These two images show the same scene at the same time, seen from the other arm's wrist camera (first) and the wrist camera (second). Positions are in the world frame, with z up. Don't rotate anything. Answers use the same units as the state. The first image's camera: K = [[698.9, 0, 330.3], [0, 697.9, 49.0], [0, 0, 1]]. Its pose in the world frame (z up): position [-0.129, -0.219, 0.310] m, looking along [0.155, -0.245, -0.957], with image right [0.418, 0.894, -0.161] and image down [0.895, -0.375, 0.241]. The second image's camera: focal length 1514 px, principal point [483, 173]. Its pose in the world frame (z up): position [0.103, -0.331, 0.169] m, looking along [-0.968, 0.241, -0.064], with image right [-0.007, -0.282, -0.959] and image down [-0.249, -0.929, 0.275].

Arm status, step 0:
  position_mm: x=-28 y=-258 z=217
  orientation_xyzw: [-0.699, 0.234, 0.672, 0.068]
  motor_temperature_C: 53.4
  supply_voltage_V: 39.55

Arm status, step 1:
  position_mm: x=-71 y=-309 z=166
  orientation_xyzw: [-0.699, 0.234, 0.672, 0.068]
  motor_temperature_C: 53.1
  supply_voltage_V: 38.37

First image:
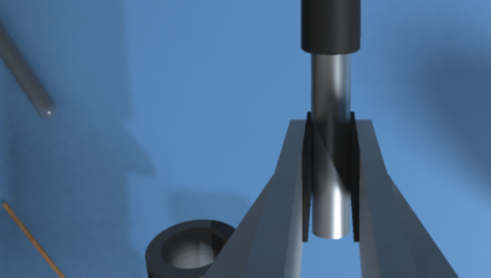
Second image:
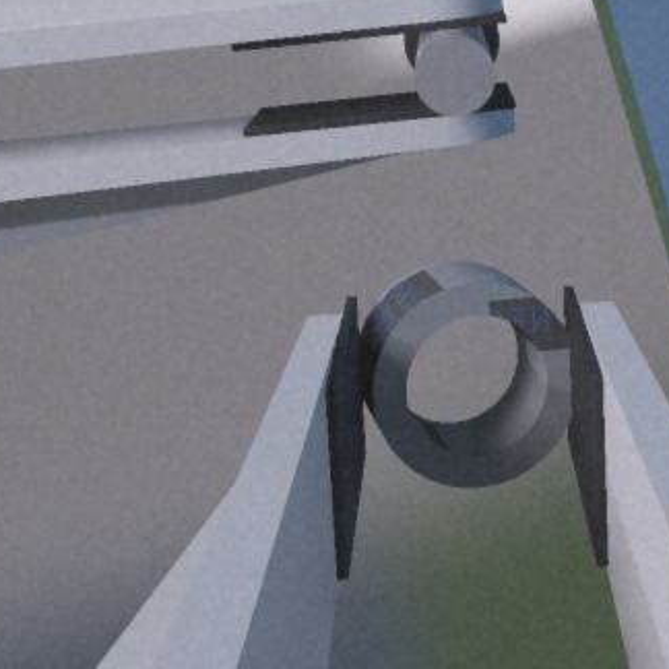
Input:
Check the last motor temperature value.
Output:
53.1 C

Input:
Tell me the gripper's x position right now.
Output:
-71

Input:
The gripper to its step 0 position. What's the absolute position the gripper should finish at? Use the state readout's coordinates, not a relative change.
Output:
x=-28 y=-258 z=217

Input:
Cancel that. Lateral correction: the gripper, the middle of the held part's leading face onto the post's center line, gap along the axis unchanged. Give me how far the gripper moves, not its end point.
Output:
x=14 y=28 z=-9
